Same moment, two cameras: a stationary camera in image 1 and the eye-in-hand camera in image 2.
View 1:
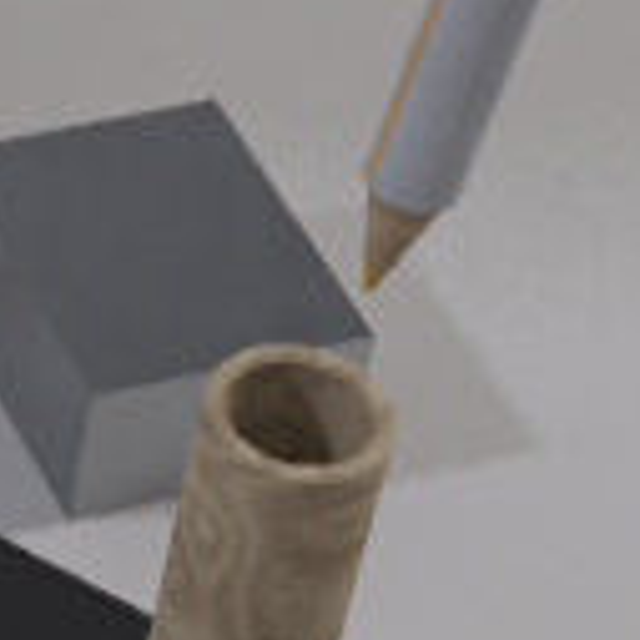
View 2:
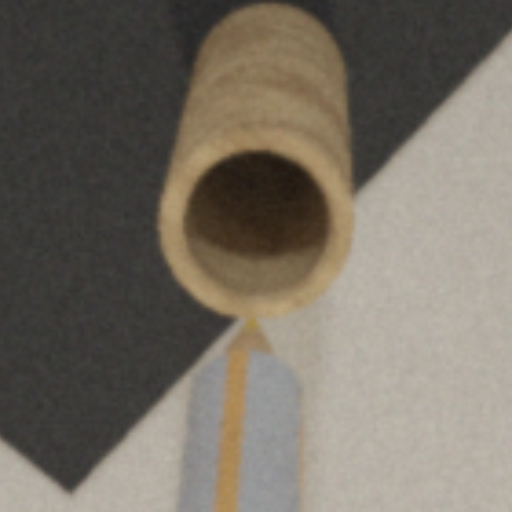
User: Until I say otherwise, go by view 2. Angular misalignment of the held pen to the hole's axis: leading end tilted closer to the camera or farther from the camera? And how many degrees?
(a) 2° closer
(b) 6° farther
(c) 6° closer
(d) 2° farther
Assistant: c
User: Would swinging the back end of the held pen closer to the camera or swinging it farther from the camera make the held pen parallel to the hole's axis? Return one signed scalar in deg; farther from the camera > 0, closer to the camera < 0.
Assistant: -6
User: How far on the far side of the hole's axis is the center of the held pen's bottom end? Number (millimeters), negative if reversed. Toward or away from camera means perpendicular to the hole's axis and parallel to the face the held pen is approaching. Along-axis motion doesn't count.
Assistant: 4.2
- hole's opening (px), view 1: (300, 409)
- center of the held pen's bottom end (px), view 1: (367, 289)
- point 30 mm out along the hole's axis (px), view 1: (349, 211)
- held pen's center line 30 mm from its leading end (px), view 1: (451, 80)
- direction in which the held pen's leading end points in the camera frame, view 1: [-0.15, 0.72, 0.67]
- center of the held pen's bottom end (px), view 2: (252, 323)
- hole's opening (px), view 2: (256, 226)
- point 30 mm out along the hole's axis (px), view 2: (247, 325)
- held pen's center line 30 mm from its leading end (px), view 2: (241, 479)
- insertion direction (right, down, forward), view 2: [0.03, -0.55, 0.83]
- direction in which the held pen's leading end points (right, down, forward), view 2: [0.04, -0.64, 0.77]
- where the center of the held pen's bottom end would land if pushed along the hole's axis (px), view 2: (257, 264)
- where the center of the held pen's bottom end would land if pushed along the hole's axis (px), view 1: (337, 407)
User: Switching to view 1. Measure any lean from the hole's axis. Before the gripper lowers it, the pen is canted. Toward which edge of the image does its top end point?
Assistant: Right
